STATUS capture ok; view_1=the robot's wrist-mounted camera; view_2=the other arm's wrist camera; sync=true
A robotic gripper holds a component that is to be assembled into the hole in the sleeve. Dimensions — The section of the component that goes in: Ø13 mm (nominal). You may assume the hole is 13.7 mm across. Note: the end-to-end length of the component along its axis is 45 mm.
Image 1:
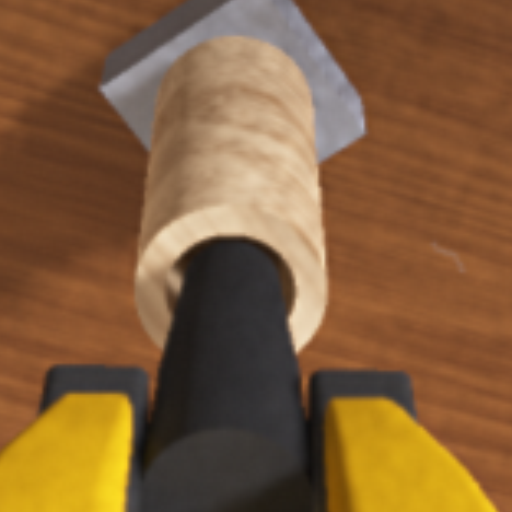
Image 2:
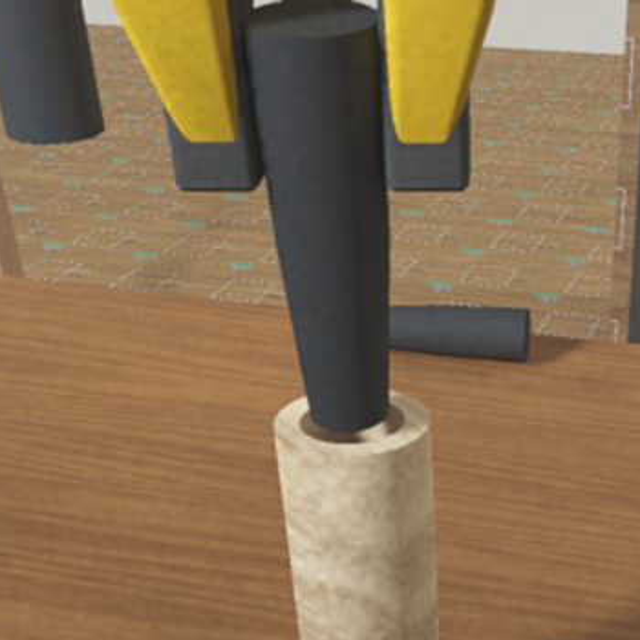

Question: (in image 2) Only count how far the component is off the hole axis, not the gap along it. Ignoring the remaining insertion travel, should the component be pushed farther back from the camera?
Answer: Yes.
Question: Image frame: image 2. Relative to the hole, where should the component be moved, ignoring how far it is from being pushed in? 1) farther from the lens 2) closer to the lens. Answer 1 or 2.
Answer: 1
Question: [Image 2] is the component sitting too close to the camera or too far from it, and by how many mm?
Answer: too close to the camera, 2 mm
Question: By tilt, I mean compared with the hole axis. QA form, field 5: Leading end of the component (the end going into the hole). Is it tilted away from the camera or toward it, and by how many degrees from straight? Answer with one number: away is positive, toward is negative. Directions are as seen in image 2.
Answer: 6.1°
